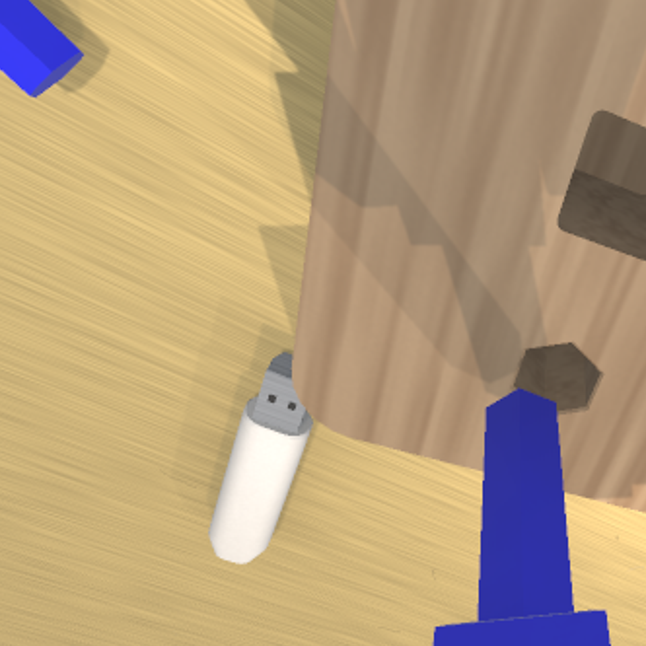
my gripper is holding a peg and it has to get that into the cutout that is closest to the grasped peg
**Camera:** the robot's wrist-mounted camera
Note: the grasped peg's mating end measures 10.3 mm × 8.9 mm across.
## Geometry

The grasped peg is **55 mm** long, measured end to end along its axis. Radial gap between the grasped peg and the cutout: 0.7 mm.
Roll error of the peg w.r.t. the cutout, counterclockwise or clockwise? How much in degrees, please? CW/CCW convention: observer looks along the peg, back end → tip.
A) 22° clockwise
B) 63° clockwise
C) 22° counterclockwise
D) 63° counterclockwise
C
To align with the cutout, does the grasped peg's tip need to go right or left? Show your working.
Tip at (523, 421), cutout at (556, 380)
Gap along the axis ≈ 5.7 mm
Pushed straight in, it lands at (525, 396)
Its miss has a component of 31.0 px left
Scale that way ≈ 7.5 px/mm
Offset = 31.0 / 7.5 = 4.1 mm
Answer: Right
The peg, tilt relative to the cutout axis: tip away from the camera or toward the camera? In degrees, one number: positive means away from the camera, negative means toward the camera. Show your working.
Tip at (523, 421)
30 mm back along its center line: (527, 595)
If it were straight, that would be at (509, 601)
The difference has a component of 5.6 px toward the camera
At about 6.46 px/mm, that's 5.6 / 6.46 = 0.9 mm
Its back end leans asin(0.9 / 30) = 2° that way, so its tip points away from the camera
Answer: +2
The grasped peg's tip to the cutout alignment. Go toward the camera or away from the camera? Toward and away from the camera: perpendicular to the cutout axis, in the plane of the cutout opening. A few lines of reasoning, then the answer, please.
Tip at (523, 421), cutout at (556, 380)
Gap along the axis ≈ 5.7 mm
Pushed straight in, it lands at (525, 396)
Its miss has a component of 17.5 px away from the camera
Scale that way ≈ 6.22 px/mm
Offset = 17.5 / 6.22 = 2.8 mm
Answer: Toward
